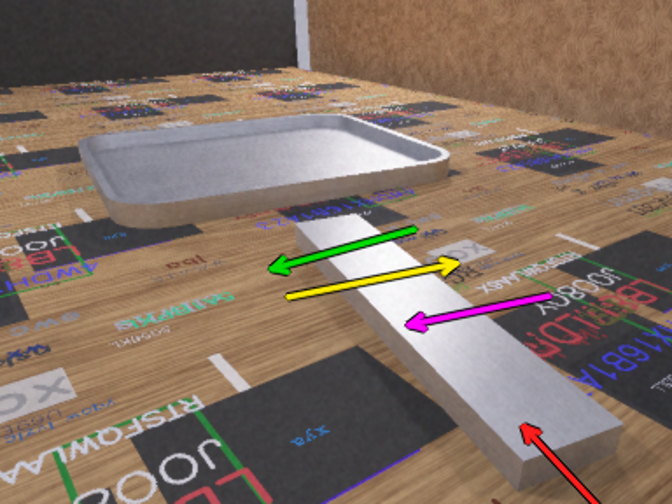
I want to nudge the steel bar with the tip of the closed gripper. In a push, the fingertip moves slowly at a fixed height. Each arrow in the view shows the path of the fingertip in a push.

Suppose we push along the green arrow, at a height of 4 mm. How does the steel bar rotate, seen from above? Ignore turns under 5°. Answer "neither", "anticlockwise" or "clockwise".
anticlockwise
